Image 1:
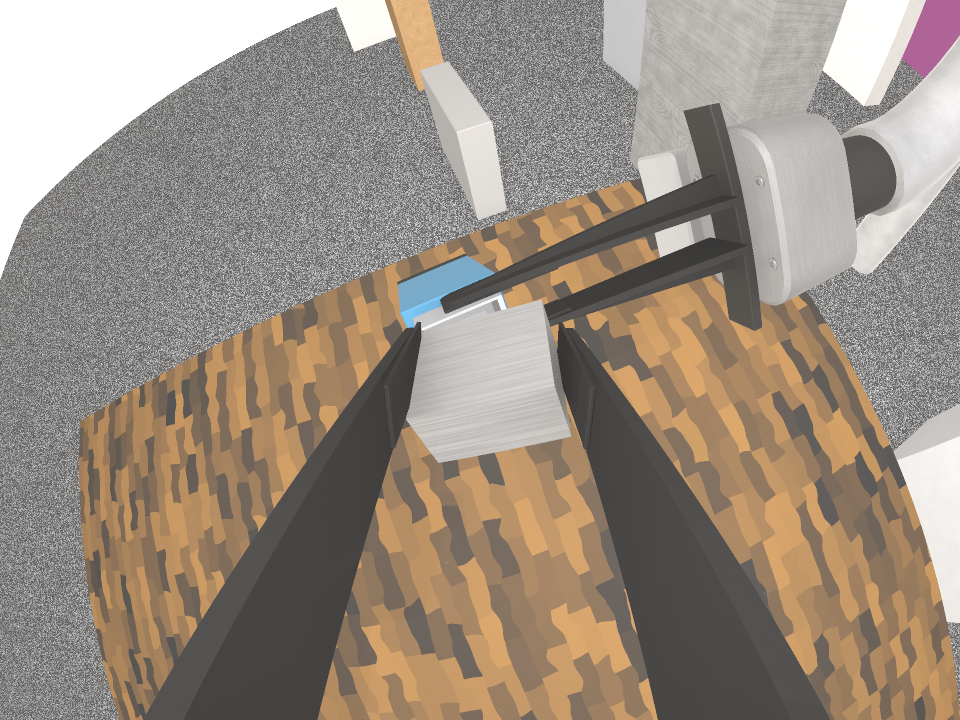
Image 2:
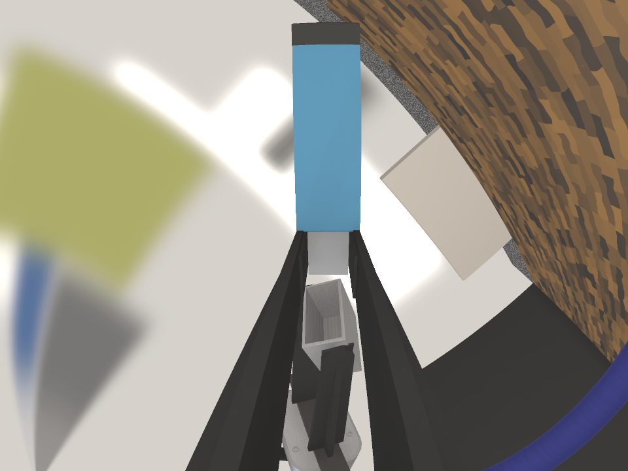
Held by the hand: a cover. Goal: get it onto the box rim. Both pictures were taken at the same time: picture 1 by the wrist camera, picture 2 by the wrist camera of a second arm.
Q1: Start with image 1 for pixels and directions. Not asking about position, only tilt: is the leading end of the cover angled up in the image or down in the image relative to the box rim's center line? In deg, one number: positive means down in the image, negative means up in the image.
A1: -23
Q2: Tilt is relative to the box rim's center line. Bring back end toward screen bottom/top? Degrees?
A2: Toward screen top, 23°
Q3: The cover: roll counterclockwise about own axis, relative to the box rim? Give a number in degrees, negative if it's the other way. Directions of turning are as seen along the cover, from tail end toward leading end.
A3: 1
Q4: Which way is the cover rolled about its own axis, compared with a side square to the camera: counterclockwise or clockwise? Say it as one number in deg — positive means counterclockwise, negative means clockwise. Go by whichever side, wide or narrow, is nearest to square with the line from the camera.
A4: 19
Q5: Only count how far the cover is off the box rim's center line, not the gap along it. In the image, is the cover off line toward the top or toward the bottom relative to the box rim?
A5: Toward the top
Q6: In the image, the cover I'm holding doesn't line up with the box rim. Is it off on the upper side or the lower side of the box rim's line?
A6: upper
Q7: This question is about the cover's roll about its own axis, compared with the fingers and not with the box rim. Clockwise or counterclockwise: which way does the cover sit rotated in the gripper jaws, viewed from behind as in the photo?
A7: Counterclockwise
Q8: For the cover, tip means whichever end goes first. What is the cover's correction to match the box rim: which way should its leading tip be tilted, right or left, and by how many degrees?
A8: Left, 11 degrees
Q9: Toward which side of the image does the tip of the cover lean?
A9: Right
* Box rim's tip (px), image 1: (466, 332)
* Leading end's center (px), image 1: (490, 340)
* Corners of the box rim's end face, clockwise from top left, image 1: (415, 331), (501, 294), (515, 333), (432, 369)
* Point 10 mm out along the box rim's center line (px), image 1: (471, 340)
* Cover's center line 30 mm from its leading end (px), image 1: (490, 421)
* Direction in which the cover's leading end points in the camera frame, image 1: [0.01, -0.68, 0.73]
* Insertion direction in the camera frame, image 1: [-0.20, -0.33, 0.92]
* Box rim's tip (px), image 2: (328, 258)
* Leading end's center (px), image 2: (322, 310)
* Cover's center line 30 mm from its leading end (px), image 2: (340, 342)
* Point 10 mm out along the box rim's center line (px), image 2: (328, 279)
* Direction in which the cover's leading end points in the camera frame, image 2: [-0.32, -0.75, -0.57]
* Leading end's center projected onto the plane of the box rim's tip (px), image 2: (321, 262)
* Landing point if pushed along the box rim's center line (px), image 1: (475, 320)
